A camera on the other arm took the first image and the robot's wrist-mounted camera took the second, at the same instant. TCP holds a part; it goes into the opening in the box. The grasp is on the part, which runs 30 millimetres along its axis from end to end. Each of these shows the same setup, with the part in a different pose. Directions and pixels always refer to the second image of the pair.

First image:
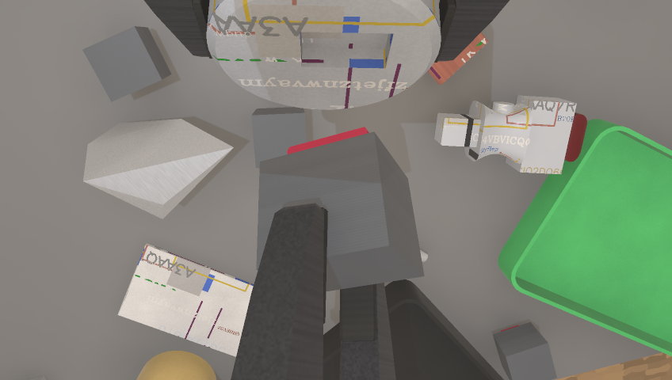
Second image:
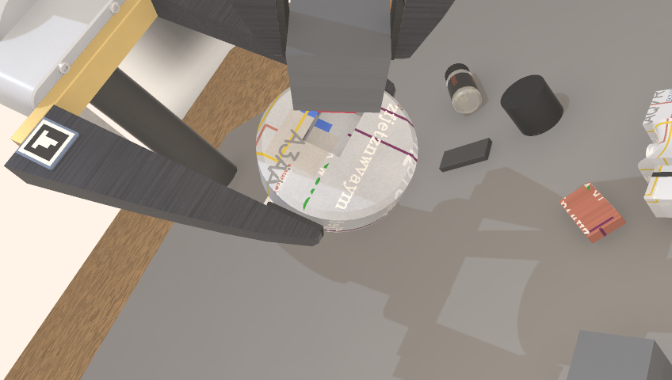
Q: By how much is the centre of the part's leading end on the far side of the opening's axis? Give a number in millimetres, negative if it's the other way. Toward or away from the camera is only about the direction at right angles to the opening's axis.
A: -2

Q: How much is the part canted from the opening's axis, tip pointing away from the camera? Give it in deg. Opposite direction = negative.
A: -5.5

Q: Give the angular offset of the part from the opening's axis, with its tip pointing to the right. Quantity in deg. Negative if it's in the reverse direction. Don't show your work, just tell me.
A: 3.7
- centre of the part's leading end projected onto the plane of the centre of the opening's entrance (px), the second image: (332, 129)

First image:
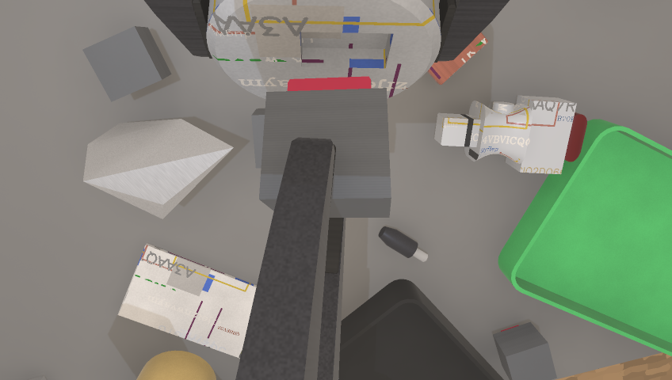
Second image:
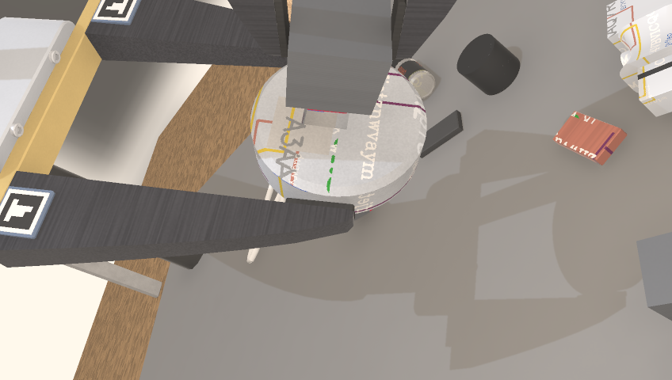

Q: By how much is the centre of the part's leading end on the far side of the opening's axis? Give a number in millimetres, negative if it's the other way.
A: -3

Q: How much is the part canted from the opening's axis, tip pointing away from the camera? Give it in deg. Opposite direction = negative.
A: 0.8

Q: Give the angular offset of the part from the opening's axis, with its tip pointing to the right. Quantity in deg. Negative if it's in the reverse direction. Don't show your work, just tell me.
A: -6.9
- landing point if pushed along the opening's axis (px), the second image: (327, 107)

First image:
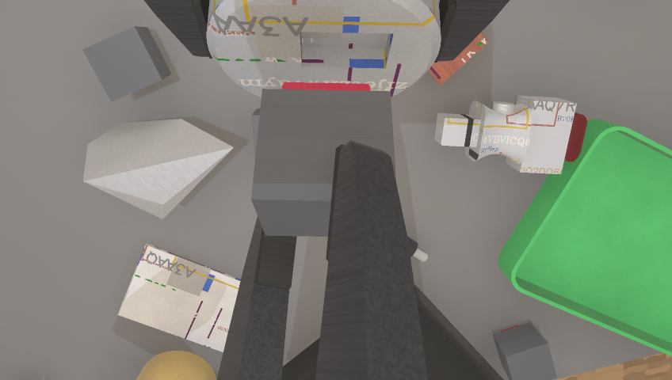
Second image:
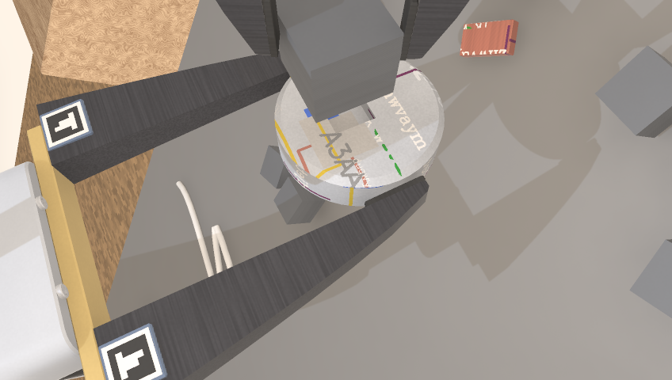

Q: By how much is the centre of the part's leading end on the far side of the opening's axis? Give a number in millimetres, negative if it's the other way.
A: -6

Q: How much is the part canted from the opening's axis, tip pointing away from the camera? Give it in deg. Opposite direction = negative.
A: 0.7

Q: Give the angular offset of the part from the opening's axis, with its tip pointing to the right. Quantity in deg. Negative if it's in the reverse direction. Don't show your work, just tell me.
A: 0.9
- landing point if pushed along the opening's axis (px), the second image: (335, 116)

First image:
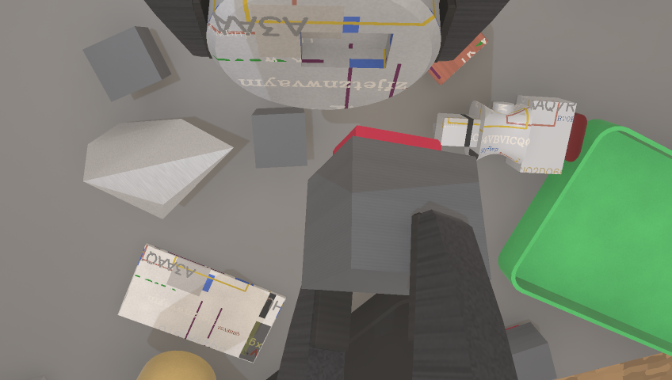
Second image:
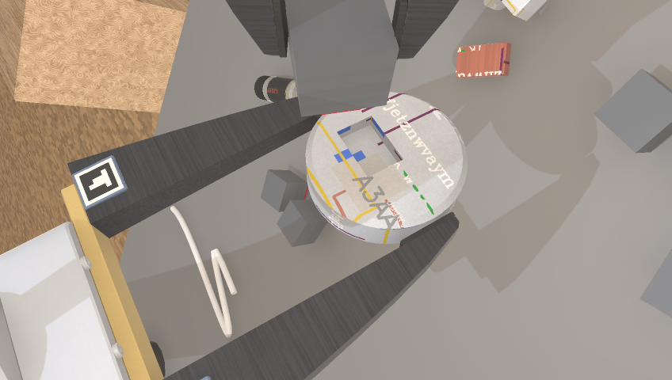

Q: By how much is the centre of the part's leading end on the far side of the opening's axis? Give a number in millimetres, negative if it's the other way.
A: 1

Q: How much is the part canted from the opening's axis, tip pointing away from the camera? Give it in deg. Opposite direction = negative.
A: 0.0

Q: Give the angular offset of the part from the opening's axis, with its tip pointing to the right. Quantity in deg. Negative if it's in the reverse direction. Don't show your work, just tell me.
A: 0.0
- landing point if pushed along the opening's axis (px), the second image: (334, 140)

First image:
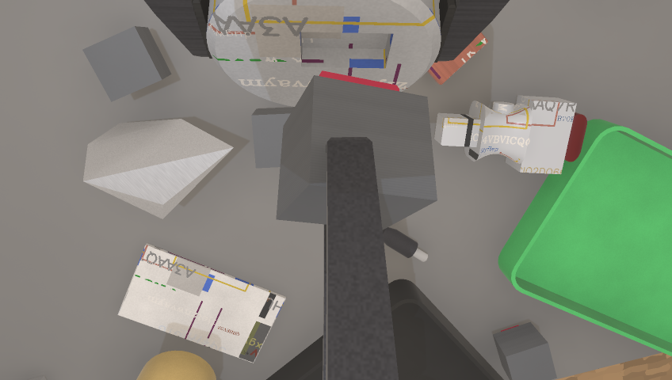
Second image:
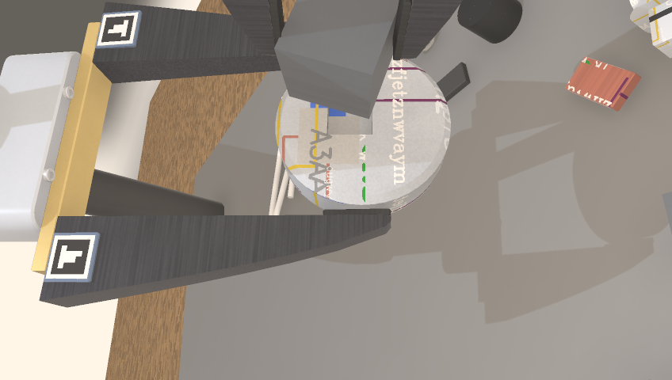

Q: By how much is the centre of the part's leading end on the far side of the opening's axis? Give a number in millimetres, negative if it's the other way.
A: 1

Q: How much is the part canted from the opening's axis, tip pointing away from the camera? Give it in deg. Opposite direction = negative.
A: 0.0

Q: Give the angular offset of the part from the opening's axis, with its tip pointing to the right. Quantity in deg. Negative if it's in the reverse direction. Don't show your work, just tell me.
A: 0.0
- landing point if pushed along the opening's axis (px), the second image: (344, 102)

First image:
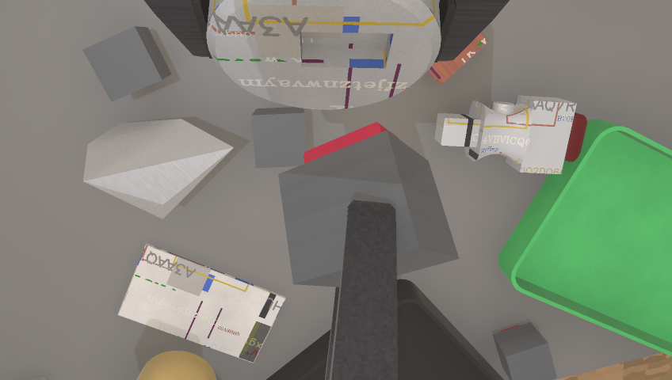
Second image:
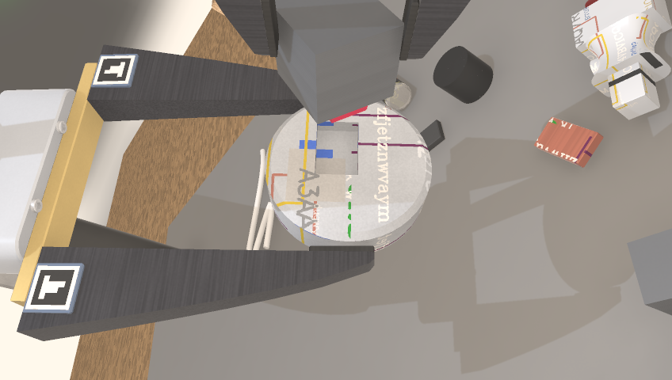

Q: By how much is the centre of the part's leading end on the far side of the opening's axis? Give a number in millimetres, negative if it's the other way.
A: 1

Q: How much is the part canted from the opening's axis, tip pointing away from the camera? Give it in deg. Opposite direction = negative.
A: -11.7

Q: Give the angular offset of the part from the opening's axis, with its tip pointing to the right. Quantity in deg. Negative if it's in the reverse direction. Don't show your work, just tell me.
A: 0.4
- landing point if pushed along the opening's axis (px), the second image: (333, 144)
